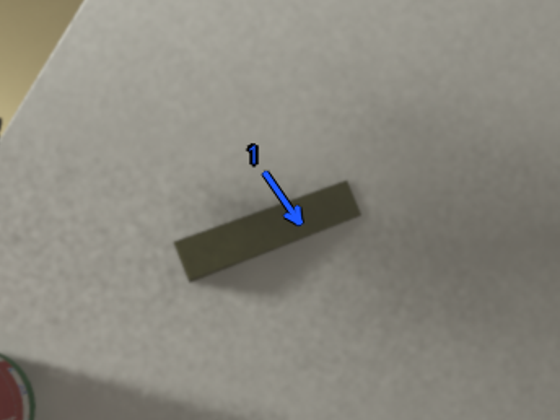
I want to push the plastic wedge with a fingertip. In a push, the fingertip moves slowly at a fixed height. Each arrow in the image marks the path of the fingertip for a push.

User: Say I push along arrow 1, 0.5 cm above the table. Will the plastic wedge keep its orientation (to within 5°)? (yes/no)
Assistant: no
